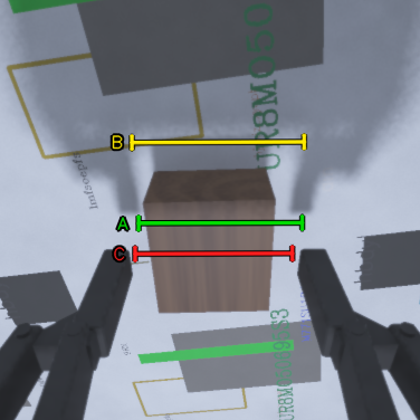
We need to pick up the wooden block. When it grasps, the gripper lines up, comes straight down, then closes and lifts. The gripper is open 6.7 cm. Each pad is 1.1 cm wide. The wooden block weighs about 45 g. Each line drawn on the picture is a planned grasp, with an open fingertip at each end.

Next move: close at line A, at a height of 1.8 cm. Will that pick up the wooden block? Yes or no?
Yes
